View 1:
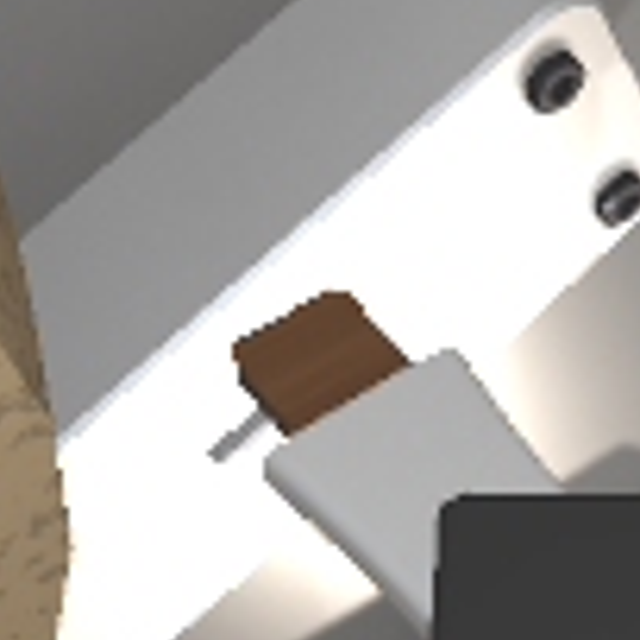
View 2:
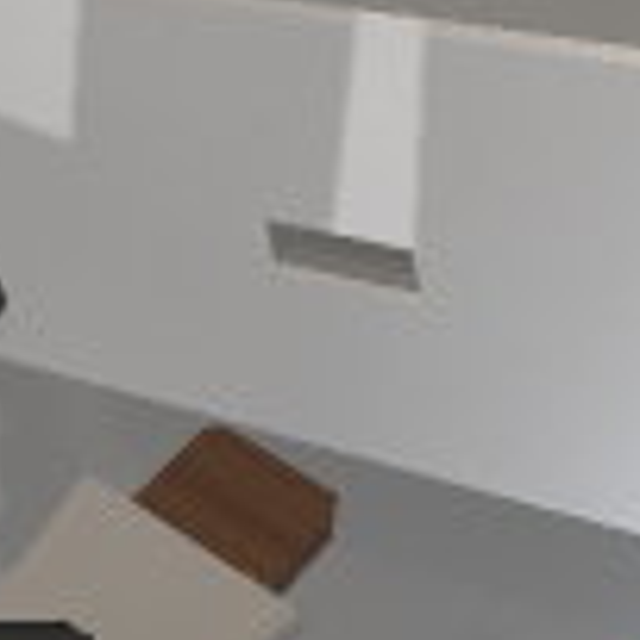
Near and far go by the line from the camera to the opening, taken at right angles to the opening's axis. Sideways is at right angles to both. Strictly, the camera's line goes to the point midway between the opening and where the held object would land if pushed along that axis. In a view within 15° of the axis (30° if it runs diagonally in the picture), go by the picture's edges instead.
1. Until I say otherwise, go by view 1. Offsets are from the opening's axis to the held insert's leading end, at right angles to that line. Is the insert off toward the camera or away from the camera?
toward the camera
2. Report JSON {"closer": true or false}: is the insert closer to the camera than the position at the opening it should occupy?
{"closer": true}
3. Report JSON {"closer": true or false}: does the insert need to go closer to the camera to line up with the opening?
{"closer": false}
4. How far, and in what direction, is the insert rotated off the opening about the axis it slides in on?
22 degrees clockwise
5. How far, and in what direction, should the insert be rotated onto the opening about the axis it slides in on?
22 degrees counterclockwise
